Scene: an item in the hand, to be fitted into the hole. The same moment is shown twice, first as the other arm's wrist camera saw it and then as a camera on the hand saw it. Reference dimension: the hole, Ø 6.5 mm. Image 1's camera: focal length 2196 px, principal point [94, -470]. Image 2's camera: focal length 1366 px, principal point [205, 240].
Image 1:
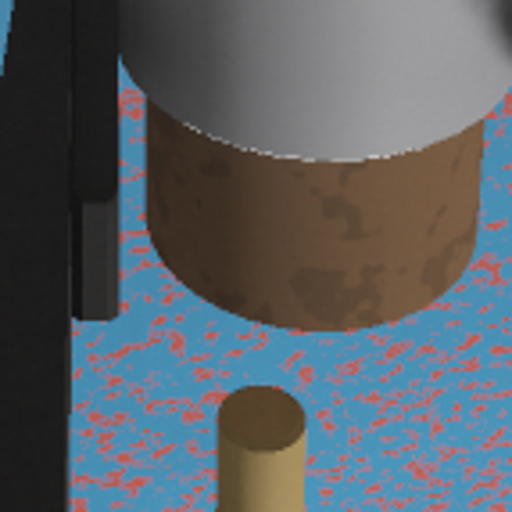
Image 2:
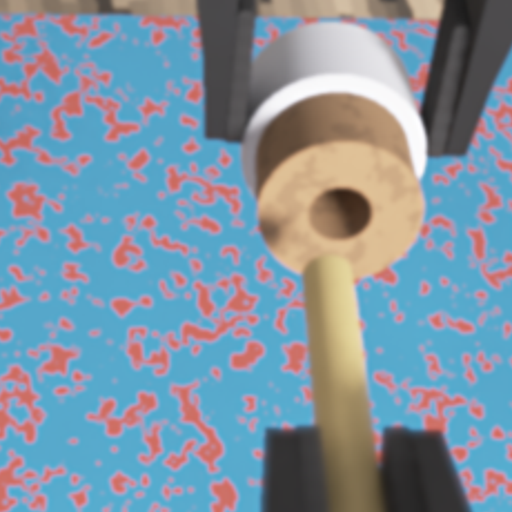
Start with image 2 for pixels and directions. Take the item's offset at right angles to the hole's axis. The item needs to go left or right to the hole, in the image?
Right
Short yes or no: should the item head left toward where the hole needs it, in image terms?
No
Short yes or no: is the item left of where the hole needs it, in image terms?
Yes
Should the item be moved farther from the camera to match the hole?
Yes
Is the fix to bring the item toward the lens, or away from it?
Away from the lens, 1.6 mm.
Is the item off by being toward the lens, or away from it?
Toward the lens, 1.6 mm.
